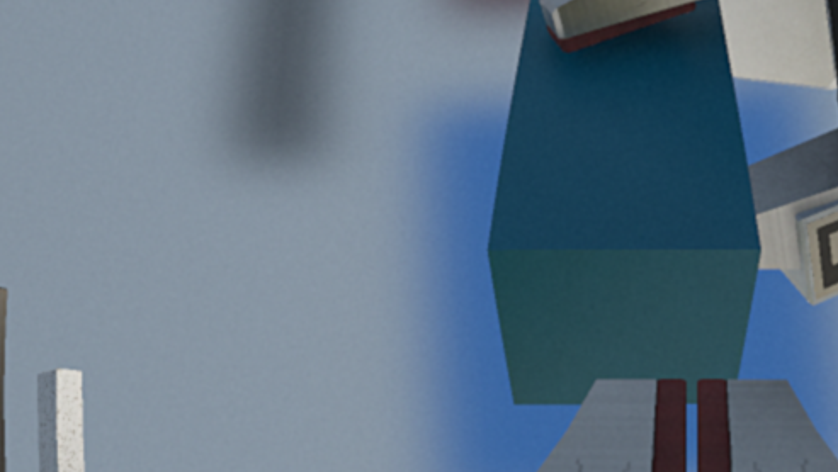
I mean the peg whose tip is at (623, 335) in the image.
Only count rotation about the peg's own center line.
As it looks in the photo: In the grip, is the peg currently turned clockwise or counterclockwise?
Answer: clockwise
